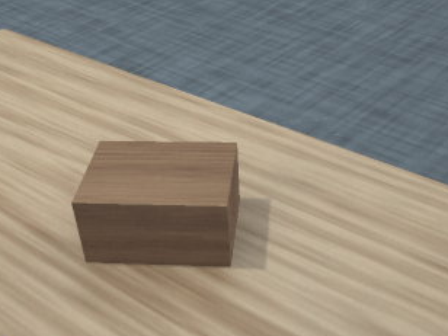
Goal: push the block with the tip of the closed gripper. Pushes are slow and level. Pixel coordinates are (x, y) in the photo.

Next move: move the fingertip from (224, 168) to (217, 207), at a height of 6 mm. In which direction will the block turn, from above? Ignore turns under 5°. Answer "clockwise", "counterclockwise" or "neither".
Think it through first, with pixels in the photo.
In the photo, it goes mostly down.
The center of mass is at (162, 201). Projected to the push's height, it's at (165, 219).
The push's line passes right of the center of mass.
Pushing down, right of the center of mass, turns it clockwise.
Answer: clockwise
